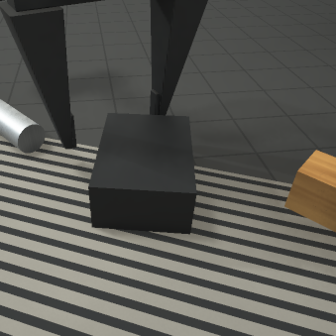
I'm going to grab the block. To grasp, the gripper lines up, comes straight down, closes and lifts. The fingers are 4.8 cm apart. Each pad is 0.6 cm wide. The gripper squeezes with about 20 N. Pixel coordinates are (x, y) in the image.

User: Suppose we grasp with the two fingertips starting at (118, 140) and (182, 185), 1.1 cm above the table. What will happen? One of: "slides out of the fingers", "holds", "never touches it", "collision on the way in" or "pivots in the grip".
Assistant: collision on the way in
